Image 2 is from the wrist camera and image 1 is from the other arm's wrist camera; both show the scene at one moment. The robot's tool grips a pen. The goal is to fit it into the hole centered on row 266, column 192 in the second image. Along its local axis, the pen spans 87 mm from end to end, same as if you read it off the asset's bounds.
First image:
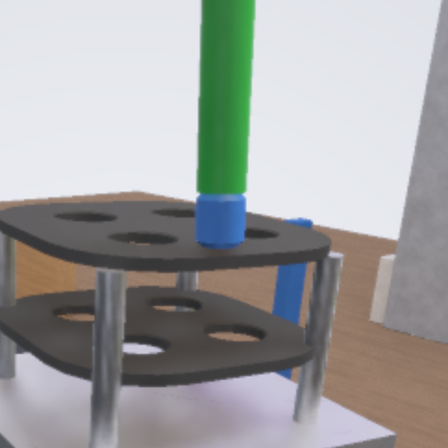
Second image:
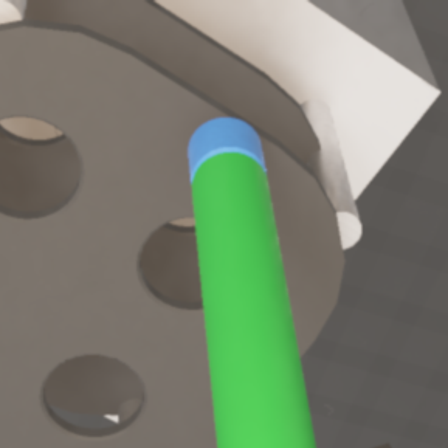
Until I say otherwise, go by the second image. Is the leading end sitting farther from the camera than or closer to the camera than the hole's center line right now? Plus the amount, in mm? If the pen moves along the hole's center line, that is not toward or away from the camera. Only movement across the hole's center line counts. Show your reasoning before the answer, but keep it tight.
The second image: leading end at (224, 146), hole at (192, 266)
The first image: leading end at (219, 245), hole at (142, 237)
Let g be the gap along the axis, d the offset away from the second image's camera, and s the offset to the right in the second image
s ≈ 4.7 mm
In the second image it looks -13.1 mm out along the axis: 0.49 g + 0.87 d - 0.02 s = -13.1
In the first image it looks -0.6 mm out along the axis: 0.98 g + 0.06 d - 0.17 s = -0.6
Solving: g = 1.2 mm, d = -15.6 mm
Answer: 15.6 mm closer
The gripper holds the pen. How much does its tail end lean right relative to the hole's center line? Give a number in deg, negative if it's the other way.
1
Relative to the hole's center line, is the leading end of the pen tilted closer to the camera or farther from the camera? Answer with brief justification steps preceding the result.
Leading end at (224, 146)
50 mm back along its center line: (264, 429)
If it were straight, that would be at (252, 403)
The difference has a component of 27.8 px farther from the camera
At about 9.64 px/mm, that's 27.8 / 9.64 = 2.9 mm
Its tail end leans asin(2.9 / 50) = 3° that way, so its leading end points closer to the camera
Answer: closer
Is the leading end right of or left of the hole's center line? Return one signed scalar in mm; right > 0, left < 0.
4.7
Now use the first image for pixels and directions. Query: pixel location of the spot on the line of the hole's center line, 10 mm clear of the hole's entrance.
(146, 178)
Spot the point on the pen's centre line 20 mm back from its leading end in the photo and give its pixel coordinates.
(224, 117)
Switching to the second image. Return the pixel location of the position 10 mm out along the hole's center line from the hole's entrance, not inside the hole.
(195, 310)
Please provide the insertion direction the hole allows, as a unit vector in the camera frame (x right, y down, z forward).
[-0.10, -0.58, 0.81]
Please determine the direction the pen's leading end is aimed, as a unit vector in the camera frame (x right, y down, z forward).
[-0.12, -0.63, 0.77]
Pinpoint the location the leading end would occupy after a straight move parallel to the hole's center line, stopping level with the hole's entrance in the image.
(223, 142)
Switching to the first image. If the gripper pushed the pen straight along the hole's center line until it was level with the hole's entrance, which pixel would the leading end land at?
(218, 252)
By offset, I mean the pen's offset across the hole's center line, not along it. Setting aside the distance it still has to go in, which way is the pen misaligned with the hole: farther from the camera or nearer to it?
Nearer
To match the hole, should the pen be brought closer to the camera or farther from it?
Farther
